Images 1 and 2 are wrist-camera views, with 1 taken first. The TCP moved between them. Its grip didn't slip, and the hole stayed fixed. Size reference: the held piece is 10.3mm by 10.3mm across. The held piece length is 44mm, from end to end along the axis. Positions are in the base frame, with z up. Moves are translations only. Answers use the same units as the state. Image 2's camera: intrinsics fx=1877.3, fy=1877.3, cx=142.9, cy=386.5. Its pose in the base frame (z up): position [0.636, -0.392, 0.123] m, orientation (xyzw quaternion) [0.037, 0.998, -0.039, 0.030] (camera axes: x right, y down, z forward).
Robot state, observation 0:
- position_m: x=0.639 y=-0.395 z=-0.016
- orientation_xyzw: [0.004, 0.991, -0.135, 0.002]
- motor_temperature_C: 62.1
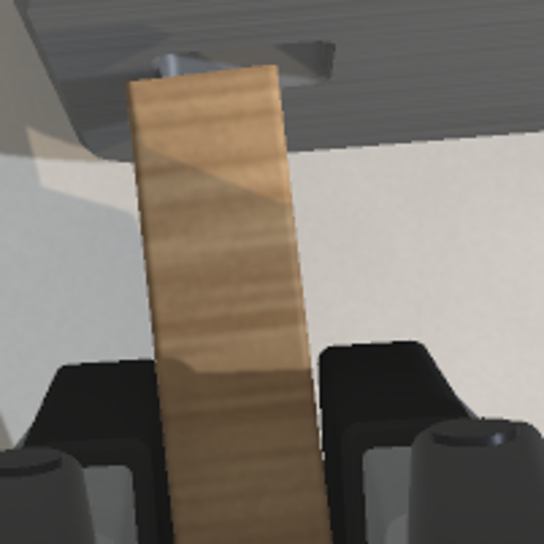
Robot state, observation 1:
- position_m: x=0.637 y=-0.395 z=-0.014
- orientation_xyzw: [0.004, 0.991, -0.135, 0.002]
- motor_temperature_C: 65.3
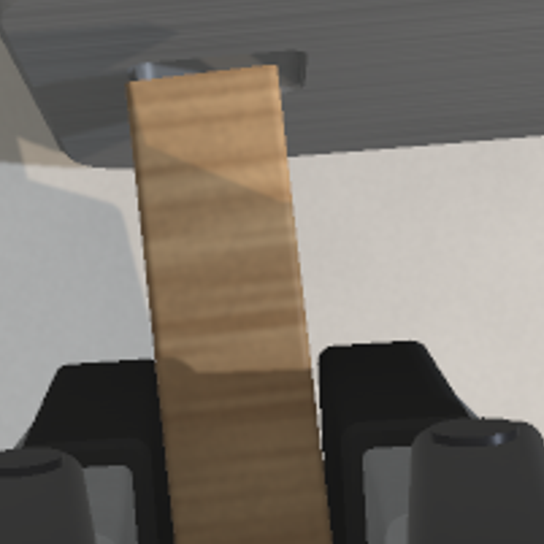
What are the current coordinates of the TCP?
x=0.637 y=-0.395 z=-0.014

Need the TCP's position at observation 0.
x=0.639 y=-0.395 z=-0.016
